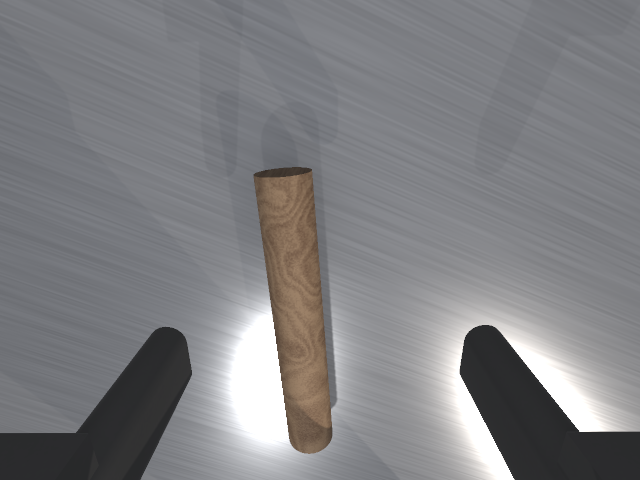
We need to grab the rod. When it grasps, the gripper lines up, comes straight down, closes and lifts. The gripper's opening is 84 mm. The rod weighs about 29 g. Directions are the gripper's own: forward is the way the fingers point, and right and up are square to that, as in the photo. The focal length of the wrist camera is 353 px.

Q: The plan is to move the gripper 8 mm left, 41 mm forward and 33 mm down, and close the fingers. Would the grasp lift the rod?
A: Yes

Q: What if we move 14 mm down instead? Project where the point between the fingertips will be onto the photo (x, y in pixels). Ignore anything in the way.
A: (325, 391)

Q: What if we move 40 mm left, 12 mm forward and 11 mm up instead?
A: (205, 304)

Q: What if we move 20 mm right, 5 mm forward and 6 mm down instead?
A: (385, 358)

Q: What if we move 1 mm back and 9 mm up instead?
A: (324, 333)

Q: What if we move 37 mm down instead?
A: (325, 442)

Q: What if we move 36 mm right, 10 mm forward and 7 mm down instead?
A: (430, 352)
